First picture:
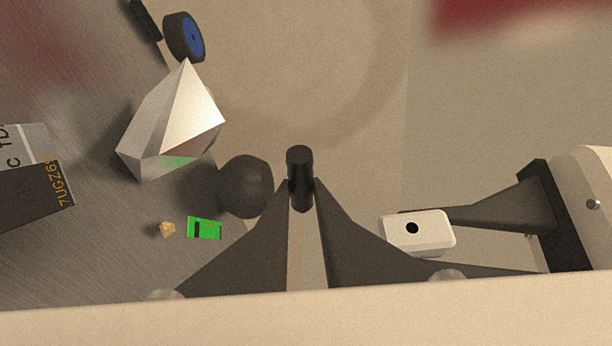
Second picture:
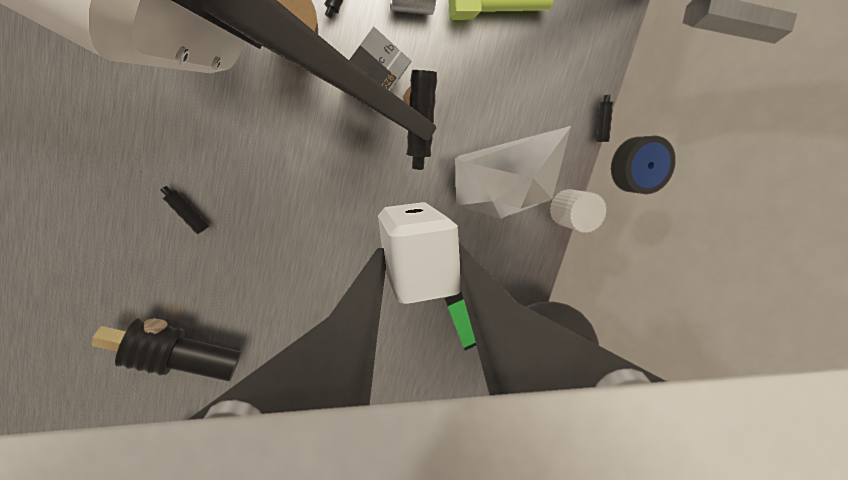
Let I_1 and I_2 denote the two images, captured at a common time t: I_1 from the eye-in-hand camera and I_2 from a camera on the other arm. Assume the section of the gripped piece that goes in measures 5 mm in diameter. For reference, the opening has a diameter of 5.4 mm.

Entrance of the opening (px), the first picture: [412, 227]
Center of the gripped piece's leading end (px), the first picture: [302, 209]
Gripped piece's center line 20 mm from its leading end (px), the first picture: [301, 182]
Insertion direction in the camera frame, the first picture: [0.15, 0.52, 0.84]
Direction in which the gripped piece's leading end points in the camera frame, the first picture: [0.02, 0.64, 0.77]
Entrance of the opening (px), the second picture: [414, 211]
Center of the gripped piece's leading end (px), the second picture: [417, 168]
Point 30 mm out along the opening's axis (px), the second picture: [403, 100]
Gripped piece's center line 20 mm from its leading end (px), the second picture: [421, 117]
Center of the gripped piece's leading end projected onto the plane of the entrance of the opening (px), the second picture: [419, 187]
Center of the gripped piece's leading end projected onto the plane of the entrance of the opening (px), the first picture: [305, 215]
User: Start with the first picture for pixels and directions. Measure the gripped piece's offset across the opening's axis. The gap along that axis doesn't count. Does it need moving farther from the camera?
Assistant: No.
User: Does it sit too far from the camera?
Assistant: Yes.
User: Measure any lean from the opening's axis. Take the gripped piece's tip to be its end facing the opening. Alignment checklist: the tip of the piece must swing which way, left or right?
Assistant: right
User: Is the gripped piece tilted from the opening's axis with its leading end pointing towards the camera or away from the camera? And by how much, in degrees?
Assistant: 9 degrees towards
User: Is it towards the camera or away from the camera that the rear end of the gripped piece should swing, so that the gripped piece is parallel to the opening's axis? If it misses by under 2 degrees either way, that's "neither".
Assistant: Towards
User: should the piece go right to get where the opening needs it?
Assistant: yes
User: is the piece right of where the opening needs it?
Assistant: no
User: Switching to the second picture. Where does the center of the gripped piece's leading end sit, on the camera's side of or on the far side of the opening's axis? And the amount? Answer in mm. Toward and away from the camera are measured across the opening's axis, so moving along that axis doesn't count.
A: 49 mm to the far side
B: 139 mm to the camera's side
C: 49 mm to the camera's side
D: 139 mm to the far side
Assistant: A
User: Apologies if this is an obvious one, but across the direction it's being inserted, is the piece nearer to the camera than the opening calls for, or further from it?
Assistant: further
